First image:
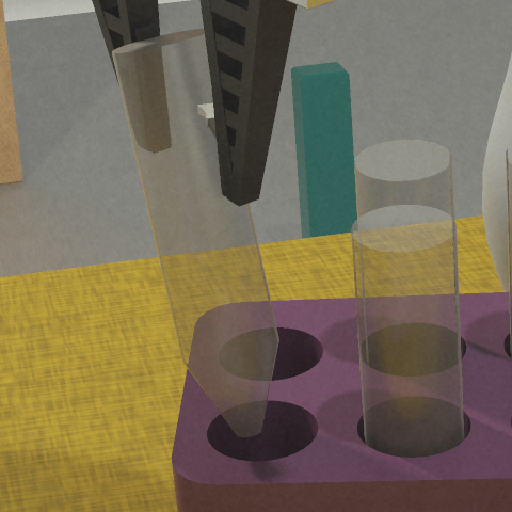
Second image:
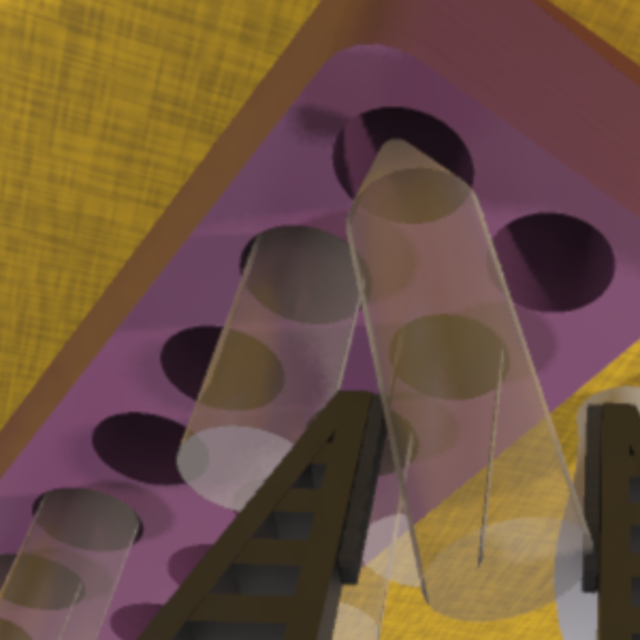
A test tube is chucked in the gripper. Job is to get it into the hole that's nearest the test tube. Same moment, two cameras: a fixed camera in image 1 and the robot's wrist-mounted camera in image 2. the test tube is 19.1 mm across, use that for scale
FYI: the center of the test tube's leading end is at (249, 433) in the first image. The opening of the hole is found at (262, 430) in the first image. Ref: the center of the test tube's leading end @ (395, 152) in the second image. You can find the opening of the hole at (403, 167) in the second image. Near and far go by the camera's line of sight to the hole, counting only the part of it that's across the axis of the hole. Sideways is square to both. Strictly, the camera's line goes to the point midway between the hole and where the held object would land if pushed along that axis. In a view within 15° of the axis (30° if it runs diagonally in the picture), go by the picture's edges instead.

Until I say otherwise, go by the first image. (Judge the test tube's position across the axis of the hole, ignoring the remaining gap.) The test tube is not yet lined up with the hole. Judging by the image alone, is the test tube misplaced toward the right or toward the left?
Toward the left
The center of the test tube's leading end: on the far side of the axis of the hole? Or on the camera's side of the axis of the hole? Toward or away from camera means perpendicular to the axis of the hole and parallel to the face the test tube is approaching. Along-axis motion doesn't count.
camera's side
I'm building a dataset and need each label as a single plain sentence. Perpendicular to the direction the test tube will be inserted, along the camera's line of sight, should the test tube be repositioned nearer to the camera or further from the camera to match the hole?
It should be repositioned further from the camera.
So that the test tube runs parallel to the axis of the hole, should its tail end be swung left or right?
right
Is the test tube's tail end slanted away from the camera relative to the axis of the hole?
yes
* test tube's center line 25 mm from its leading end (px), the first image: (221, 310)
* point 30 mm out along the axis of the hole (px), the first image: (249, 295)
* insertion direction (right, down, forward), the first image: [0.11, 0.89, 0.45]
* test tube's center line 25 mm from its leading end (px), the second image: (424, 258)
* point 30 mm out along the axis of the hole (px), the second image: (374, 294)
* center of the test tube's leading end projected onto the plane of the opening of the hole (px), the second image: (396, 148)
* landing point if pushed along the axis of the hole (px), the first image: (249, 438)
